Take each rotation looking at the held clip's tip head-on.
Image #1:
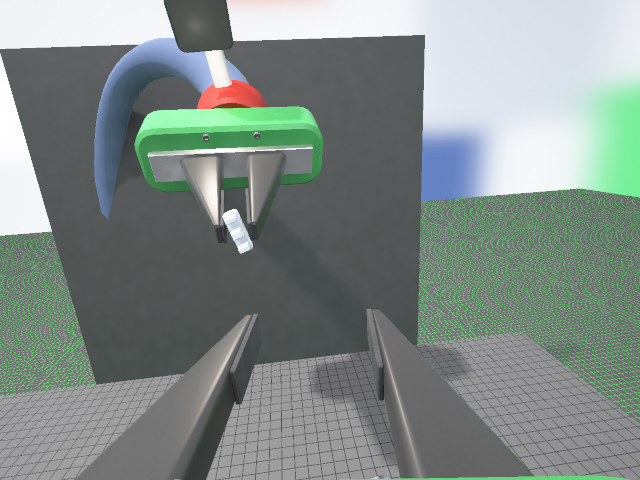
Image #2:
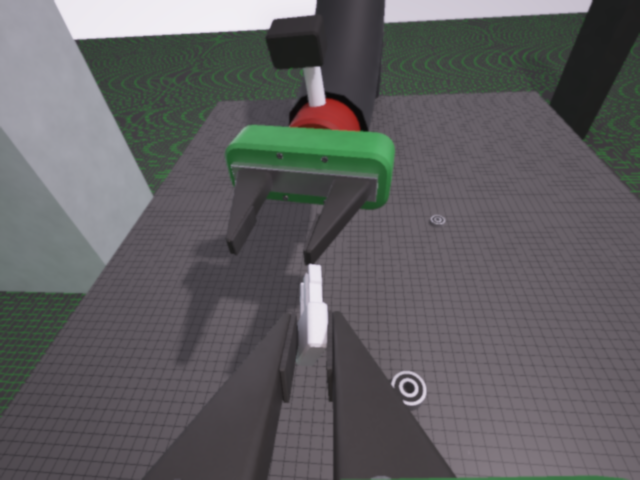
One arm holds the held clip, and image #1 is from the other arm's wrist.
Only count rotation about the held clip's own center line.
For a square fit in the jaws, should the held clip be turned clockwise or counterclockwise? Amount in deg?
clockwise, 19°
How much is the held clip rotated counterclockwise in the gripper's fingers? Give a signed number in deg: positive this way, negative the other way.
19
